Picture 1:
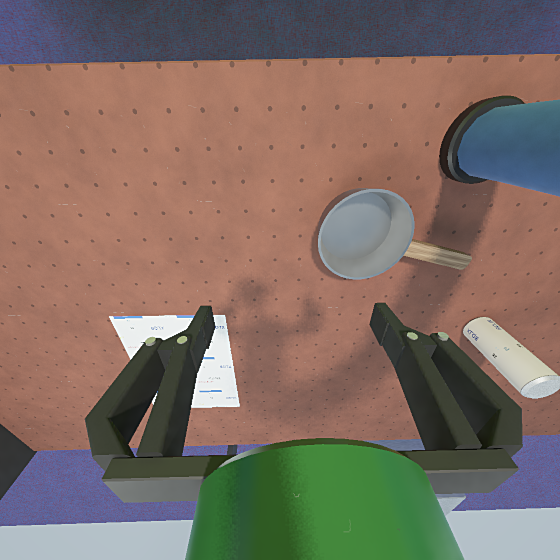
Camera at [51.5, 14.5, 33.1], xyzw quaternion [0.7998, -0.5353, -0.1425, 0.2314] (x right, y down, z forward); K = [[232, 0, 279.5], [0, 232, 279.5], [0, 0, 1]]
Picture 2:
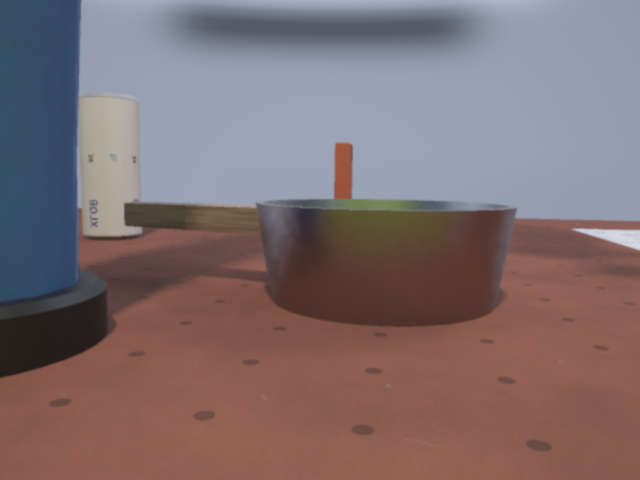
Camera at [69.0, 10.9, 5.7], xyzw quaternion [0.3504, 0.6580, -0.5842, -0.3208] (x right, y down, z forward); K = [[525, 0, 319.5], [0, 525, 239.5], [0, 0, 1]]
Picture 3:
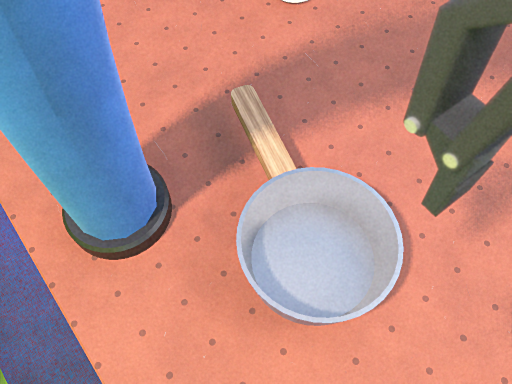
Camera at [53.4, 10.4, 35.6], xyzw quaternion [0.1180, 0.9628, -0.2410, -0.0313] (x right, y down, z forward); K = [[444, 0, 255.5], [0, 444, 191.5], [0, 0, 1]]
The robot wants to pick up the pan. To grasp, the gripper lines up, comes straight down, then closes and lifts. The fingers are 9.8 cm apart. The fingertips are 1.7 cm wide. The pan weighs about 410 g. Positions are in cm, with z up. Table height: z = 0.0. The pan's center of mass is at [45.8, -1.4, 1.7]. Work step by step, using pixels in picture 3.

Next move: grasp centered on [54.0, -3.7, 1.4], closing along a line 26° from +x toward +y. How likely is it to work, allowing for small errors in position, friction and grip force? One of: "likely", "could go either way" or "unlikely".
Open fingertips: [157, 279] and [252, 208]
Their height above the table: 1.4 cm
Way in: a finger hits the pan at [258, 196].
Answer: unlikely
